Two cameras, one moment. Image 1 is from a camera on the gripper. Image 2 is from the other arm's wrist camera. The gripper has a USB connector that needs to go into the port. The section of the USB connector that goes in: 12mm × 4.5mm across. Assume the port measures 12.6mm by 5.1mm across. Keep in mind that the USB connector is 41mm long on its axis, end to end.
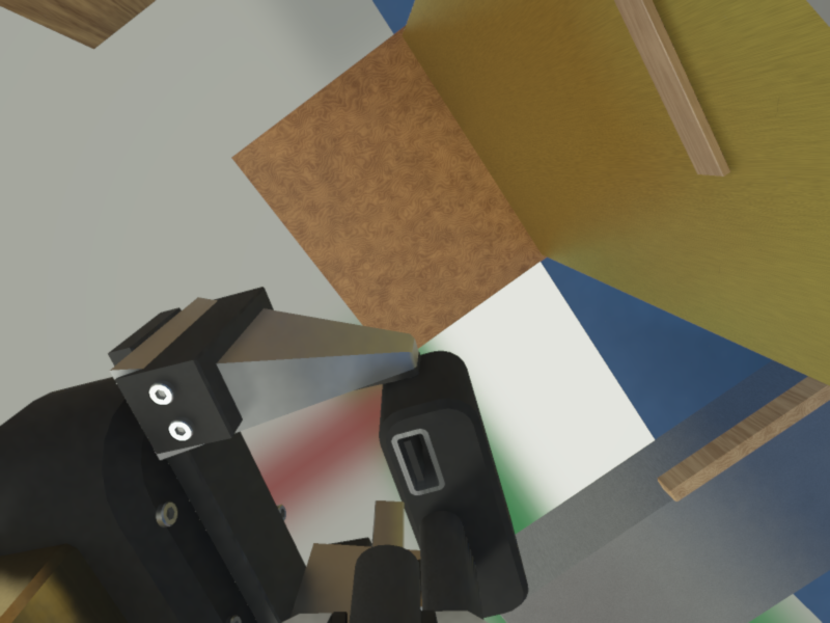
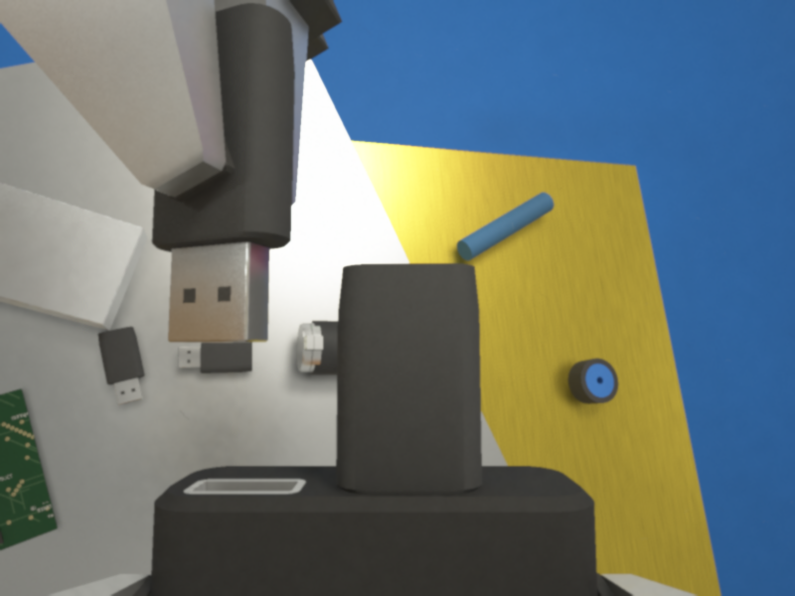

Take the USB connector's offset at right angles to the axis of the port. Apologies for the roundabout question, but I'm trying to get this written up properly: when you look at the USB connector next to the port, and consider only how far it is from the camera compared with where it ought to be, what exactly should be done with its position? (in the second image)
Move it farther from the camera
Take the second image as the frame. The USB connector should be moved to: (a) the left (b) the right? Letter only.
b
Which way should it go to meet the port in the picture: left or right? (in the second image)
Right
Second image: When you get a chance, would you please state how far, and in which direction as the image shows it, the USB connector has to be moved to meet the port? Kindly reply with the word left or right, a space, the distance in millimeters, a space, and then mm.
right 4 mm
